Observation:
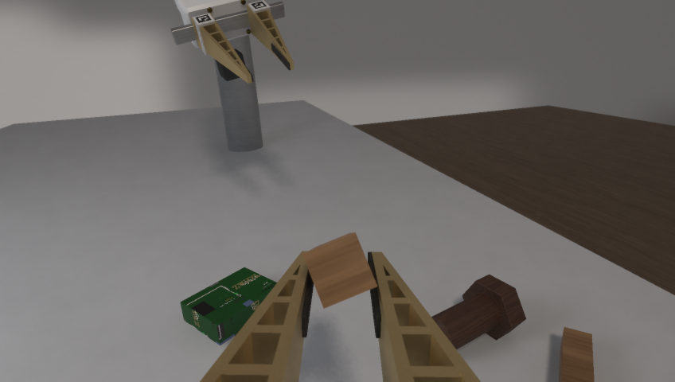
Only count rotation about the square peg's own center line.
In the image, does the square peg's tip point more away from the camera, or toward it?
away
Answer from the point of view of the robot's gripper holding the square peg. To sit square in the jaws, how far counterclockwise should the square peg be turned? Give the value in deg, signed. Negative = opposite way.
-23
